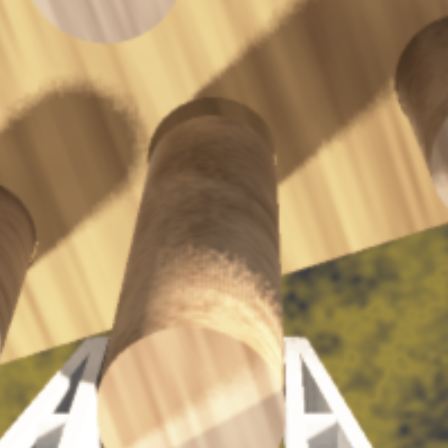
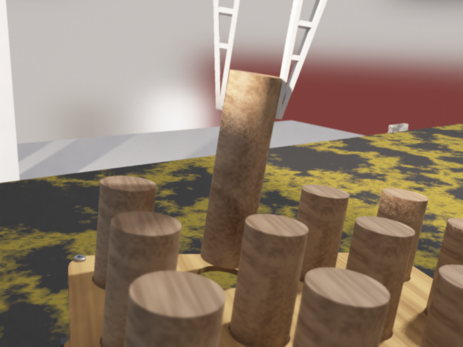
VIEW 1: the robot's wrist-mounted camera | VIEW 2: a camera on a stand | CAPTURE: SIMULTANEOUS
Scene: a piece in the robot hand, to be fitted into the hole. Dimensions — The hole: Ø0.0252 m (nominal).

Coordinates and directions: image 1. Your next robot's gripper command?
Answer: It's lined up and straight, so push it straight in.
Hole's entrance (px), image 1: (212, 159)
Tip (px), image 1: (212, 178)
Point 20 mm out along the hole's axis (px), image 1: (212, 196)
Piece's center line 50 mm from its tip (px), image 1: (202, 286)
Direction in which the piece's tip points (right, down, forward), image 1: [0.00, -0.33, 0.94]
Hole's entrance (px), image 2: (222, 276)
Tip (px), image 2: (224, 257)
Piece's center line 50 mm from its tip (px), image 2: (241, 160)
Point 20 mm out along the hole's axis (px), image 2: (227, 239)
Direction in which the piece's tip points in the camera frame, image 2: [-0.16, 0.96, 0.24]
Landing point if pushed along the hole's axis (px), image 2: (222, 276)
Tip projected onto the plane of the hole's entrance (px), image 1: (212, 160)

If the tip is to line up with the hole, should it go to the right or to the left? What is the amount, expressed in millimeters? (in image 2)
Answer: 0 mm
